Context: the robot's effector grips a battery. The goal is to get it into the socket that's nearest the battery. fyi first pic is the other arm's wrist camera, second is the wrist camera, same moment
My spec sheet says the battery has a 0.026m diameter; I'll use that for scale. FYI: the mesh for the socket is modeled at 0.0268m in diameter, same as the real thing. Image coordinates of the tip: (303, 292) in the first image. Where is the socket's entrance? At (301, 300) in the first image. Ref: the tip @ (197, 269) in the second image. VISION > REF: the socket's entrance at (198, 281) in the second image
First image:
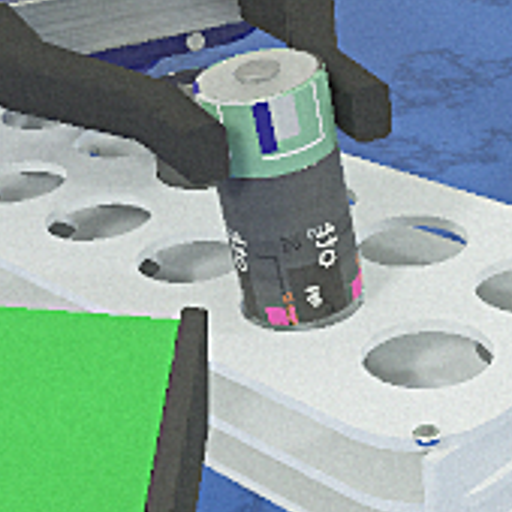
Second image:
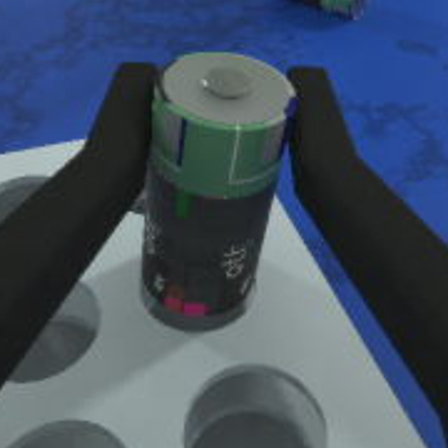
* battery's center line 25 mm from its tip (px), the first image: (281, 188)
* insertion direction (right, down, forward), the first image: [0.06, 0.85, 0.52]
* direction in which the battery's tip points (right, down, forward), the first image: [0.15, 0.81, 0.56]
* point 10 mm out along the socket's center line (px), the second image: (198, 251)
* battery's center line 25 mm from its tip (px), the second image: (210, 187)
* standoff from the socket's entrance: 2.7 mm
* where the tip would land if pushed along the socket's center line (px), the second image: (198, 276)
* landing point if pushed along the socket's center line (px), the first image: (304, 303)
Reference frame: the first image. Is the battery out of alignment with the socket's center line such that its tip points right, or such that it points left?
right
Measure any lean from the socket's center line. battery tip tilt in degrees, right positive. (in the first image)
5
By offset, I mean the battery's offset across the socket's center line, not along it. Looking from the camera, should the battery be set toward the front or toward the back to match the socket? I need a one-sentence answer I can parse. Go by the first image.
It should be set toward the back.
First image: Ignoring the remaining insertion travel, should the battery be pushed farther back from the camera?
Yes.
